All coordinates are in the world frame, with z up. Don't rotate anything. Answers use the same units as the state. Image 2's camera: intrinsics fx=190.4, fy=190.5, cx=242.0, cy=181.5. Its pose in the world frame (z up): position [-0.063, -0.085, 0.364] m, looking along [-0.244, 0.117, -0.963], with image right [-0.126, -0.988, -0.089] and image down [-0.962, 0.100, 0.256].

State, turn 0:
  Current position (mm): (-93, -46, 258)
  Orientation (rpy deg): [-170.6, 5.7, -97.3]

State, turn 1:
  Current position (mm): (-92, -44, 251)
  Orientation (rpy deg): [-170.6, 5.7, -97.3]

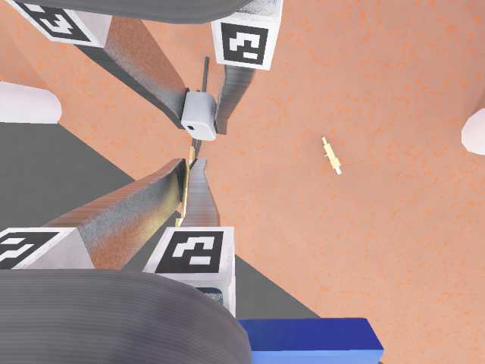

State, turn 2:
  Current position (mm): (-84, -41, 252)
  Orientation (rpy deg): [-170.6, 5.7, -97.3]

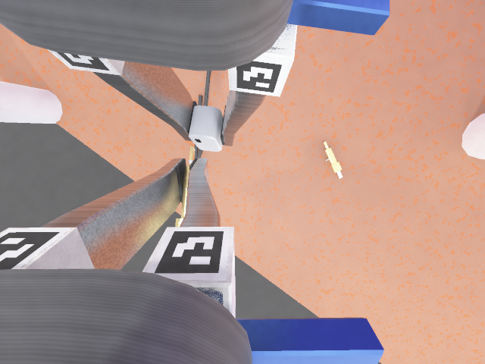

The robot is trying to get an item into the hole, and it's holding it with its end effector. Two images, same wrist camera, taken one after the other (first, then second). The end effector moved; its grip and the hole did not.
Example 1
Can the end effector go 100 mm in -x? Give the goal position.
(-184, -41, 252)

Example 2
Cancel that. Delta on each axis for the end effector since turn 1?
(8, 3, 1)
